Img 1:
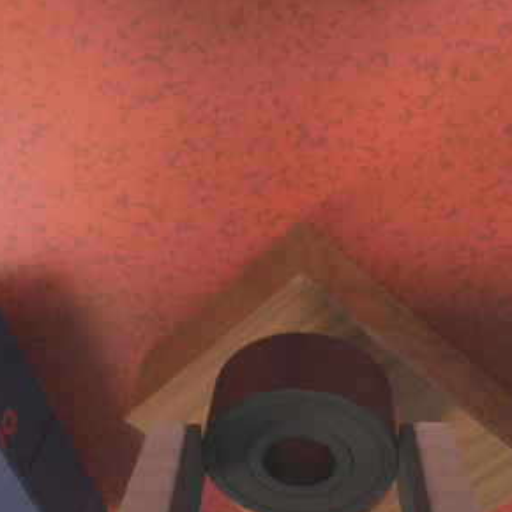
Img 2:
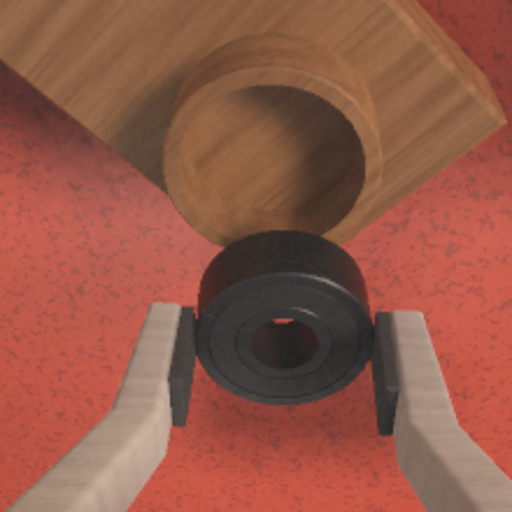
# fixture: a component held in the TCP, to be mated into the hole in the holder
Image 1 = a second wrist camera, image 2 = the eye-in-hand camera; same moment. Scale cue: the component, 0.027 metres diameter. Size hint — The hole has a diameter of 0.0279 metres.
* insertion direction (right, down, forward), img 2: [0.07, -0.57, 0.82]
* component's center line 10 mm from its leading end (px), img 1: (299, 457)

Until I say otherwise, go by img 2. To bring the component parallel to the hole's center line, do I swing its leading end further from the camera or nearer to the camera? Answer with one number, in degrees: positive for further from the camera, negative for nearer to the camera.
0
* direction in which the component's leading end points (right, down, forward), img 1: [0.05, -0.48, 0.88]
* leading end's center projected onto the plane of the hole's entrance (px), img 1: (302, 386)
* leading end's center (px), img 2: (282, 298)
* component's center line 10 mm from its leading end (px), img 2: (284, 341)

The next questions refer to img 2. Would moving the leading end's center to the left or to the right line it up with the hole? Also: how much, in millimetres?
left, 2.6 mm

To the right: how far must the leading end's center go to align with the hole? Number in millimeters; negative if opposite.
-2.6

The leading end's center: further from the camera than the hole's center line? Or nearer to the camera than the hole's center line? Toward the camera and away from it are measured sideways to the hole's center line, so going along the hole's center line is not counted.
further

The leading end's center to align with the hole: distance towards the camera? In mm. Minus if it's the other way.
+21.9
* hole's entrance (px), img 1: (314, 477)
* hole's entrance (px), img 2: (270, 171)

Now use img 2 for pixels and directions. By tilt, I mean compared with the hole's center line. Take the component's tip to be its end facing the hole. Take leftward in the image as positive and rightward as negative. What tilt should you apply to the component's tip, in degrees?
-3°

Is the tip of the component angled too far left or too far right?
Too far left
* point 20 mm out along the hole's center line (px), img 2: (266, 251)
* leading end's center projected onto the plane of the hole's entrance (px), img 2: (282, 287)
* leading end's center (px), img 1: (302, 400)
